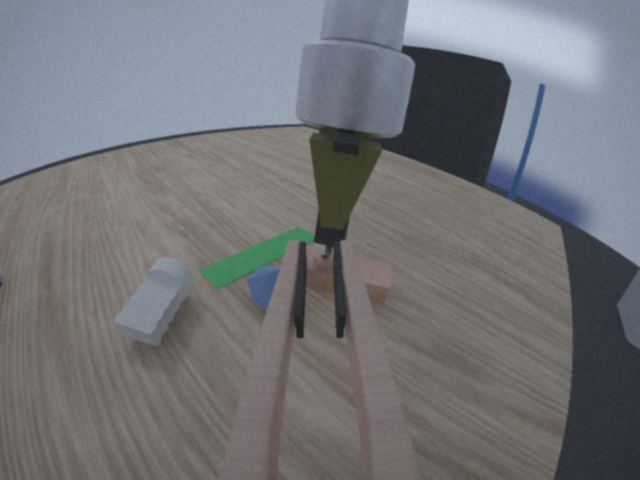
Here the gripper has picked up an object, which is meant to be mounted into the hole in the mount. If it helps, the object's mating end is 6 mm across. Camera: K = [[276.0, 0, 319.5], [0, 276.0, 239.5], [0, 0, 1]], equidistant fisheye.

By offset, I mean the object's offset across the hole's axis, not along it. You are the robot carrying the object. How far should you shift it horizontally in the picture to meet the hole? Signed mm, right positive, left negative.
-2.1 mm
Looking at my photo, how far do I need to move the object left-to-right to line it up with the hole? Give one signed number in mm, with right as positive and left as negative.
-2.1 mm
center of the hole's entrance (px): (325, 256)
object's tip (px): (328, 254)
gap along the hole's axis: 0.0022 m
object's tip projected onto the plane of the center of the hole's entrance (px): (327, 256)
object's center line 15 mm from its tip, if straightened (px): (330, 238)
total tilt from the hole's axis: 5 deg
